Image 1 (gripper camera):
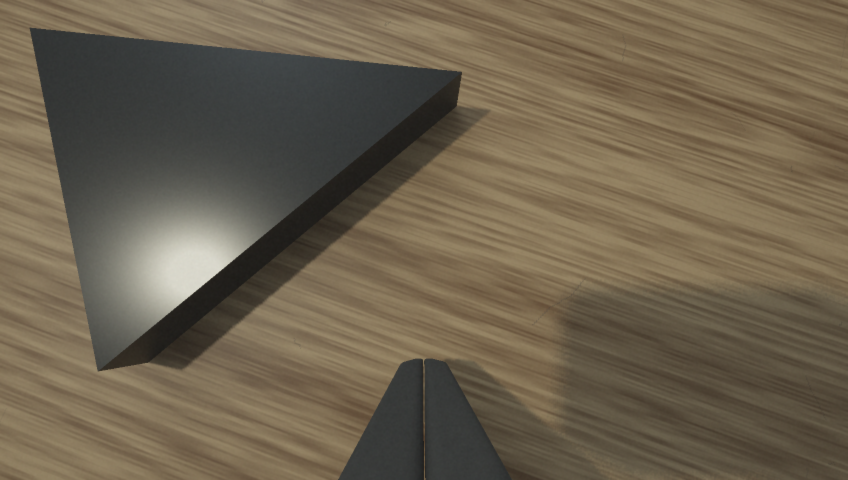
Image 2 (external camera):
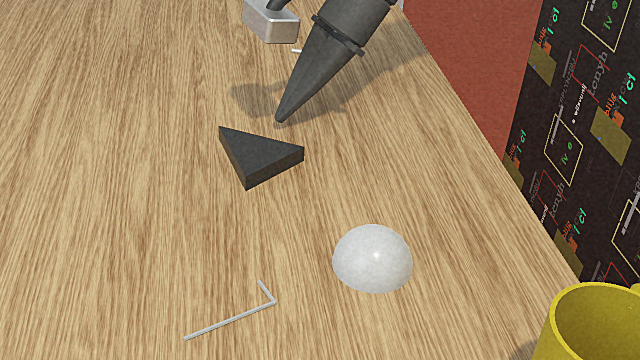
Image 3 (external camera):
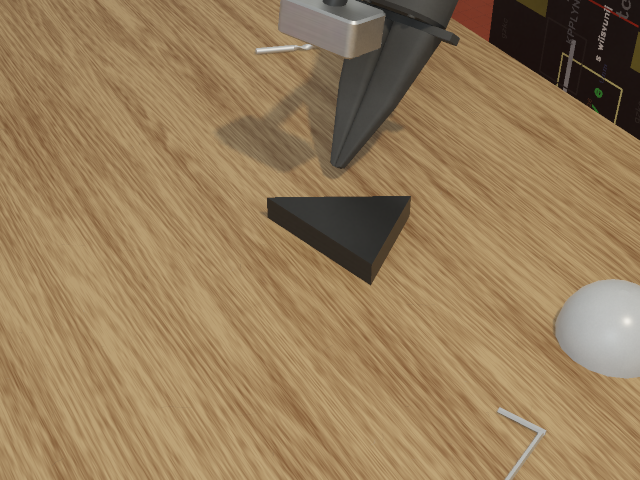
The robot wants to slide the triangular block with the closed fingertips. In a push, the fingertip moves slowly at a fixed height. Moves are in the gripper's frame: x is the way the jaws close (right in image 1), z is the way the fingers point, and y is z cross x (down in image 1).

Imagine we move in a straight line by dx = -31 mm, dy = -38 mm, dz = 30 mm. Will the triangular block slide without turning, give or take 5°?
No
